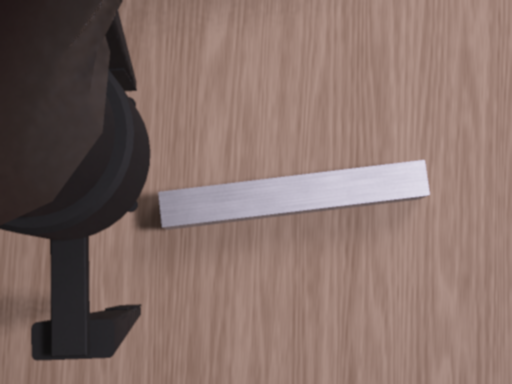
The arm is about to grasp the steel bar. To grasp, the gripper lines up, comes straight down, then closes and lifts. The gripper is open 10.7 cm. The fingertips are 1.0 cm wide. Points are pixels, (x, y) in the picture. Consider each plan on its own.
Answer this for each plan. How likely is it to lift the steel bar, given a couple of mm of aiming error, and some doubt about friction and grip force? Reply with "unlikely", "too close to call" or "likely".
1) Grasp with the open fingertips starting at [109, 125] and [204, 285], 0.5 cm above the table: unlikely
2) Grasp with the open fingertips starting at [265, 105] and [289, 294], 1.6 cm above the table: likely
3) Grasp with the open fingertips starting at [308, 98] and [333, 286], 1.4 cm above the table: likely
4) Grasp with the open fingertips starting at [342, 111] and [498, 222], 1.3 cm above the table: unlikely
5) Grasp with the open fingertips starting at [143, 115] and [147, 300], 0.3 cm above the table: unlikely
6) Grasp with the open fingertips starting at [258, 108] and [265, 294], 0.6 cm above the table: likely
